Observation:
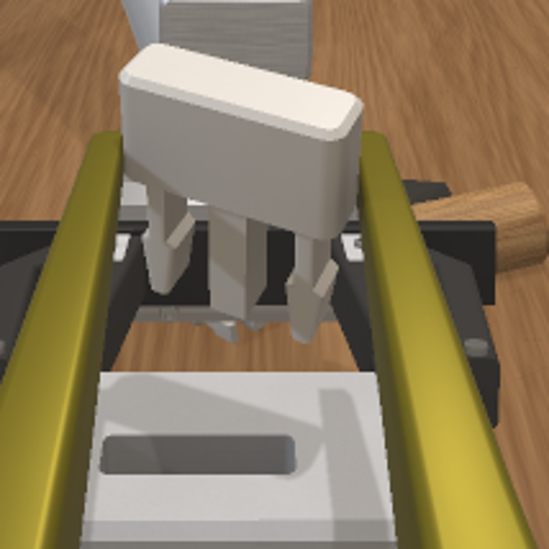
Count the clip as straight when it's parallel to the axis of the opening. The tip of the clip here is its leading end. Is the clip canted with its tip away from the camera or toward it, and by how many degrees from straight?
Tip away from the camera, 12°

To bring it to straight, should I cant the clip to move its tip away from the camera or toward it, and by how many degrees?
Tip toward the camera, 12°

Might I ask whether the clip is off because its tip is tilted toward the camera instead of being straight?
No

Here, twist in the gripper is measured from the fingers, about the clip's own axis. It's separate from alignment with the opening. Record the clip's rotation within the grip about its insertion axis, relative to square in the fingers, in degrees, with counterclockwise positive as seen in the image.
-25°

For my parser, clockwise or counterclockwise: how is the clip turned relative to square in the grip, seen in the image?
clockwise

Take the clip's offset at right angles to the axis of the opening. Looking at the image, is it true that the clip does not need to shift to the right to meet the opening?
Yes

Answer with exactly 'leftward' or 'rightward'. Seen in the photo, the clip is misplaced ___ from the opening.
rightward

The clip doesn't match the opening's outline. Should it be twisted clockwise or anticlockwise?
anticlockwise

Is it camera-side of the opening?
No.

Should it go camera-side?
Yes.
